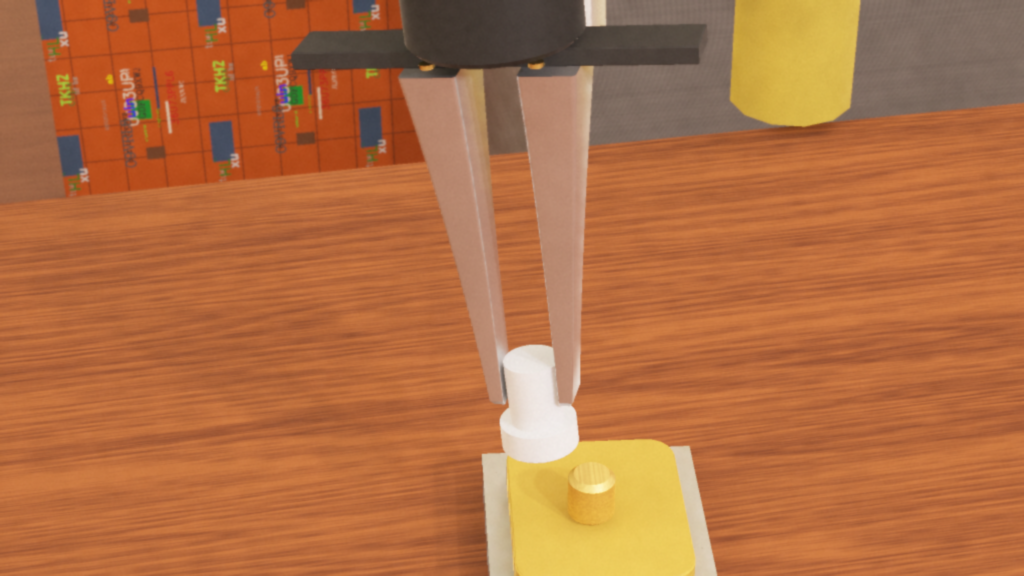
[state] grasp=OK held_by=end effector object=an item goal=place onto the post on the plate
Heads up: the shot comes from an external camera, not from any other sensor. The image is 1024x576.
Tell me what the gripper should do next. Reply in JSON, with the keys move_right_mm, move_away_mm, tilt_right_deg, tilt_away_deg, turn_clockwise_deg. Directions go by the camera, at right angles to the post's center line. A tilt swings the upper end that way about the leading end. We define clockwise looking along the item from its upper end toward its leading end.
{"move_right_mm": 18.0, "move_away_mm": -1.0, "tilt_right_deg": 6, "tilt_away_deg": -5, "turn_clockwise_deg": 0}
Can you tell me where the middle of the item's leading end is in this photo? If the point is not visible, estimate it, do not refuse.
[540, 442]
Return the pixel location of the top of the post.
[591, 473]
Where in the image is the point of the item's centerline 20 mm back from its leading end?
[535, 393]
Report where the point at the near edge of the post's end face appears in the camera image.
[591, 485]
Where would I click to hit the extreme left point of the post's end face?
[573, 473]
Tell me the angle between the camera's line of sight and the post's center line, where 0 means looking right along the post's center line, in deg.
51
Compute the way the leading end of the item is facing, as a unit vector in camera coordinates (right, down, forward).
[0.10, 0.88, 0.46]
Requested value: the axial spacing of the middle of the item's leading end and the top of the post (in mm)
12.6
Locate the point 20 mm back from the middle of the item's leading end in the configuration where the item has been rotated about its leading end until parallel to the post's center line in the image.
[540, 396]
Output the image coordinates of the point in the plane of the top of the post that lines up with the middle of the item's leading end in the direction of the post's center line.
[540, 470]
